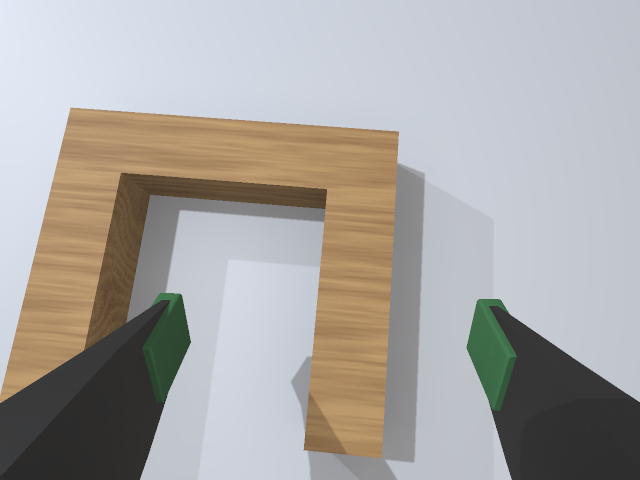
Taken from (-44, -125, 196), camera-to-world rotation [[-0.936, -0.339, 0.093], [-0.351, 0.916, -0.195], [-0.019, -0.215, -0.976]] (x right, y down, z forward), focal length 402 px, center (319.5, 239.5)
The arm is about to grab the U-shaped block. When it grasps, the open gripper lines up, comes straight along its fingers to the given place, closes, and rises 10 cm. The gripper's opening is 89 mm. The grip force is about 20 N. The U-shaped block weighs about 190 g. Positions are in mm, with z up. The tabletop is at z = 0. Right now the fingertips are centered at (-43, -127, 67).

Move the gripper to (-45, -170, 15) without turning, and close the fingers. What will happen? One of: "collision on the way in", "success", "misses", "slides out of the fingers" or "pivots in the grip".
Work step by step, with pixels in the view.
Open fingertips: (269, 234) and (462, 236)
Their height above the table: 15 mm
Way in: clear.
The fingers overlap it by 27 mm from their tips.
Width at the pads: 31 mm
Once gripped, the pads press on it head-on.
Weight: about 190 g
Center of mass: (224, 241)
The pads can hold that.
Answer: success

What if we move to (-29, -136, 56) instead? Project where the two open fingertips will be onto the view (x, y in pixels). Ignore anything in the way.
(173, 279) and (429, 284)

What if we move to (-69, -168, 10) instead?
(315, 258) and (507, 261)

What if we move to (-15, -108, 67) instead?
(81, 343) and (365, 349)

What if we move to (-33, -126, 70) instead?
(151, 310) and (440, 315)

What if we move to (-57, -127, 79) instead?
(218, 335) and (535, 342)

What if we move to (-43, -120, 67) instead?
(178, 339) and (465, 345)

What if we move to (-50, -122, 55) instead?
(211, 341) and (473, 346)
